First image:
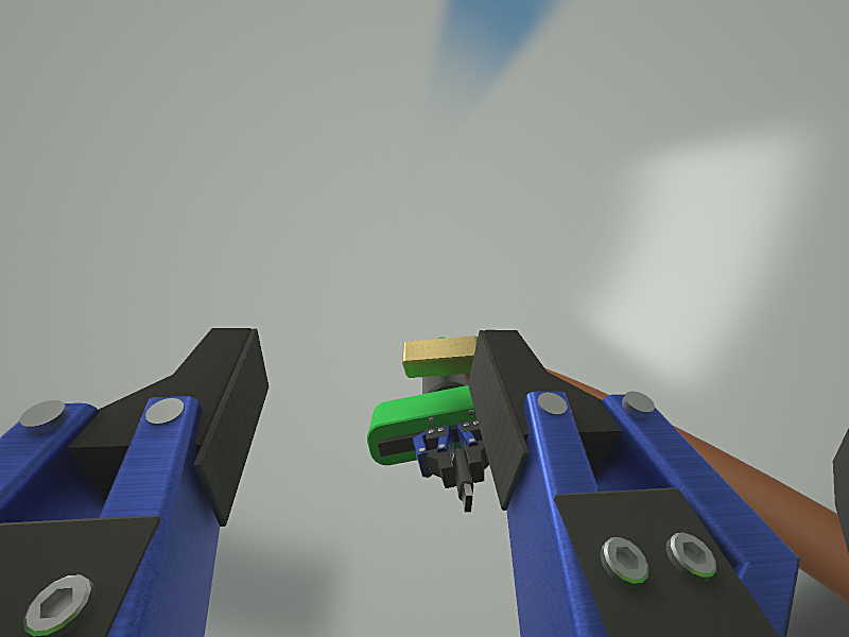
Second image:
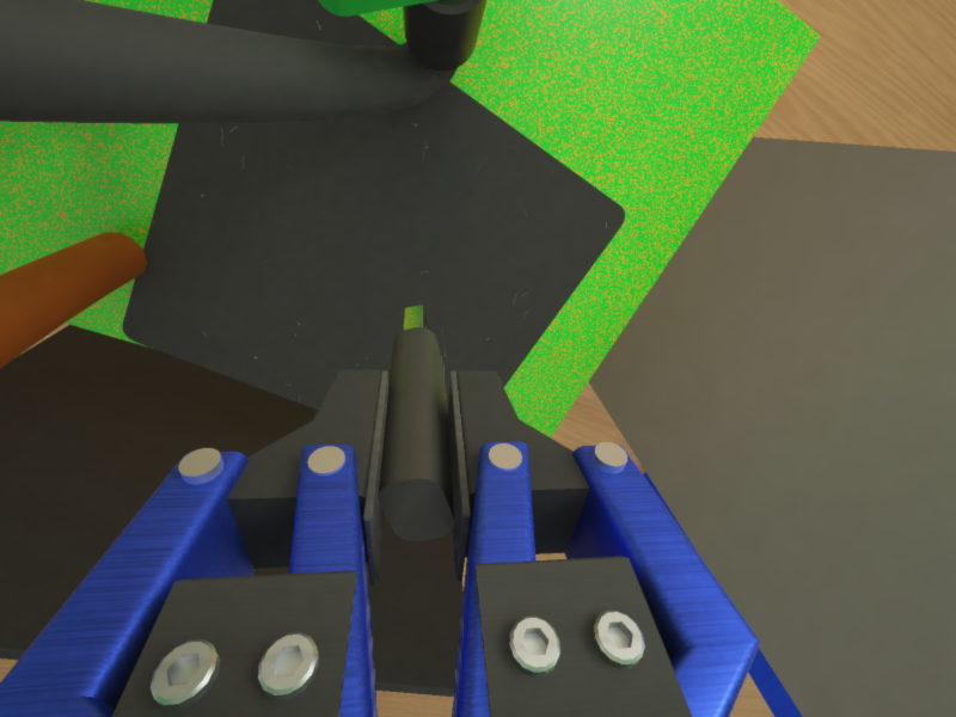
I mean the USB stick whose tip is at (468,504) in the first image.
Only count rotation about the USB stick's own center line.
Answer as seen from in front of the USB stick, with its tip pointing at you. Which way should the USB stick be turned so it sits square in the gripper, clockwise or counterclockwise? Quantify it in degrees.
Counterclockwise, 15°

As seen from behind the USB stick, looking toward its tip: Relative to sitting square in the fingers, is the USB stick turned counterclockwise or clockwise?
Counterclockwise

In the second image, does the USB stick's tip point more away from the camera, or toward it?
Away
